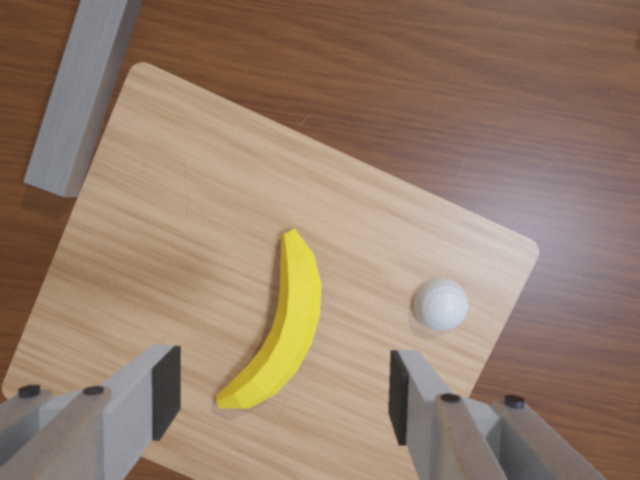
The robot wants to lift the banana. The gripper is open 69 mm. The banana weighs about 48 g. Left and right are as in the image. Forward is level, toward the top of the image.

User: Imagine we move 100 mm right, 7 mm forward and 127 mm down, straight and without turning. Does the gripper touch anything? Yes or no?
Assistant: No

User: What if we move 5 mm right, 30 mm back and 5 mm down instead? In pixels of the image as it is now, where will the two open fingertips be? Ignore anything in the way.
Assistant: (201, 455) and (399, 459)

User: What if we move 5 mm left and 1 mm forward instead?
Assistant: (166, 374) and (373, 378)

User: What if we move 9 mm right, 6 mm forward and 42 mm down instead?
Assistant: (232, 325) and (395, 329)
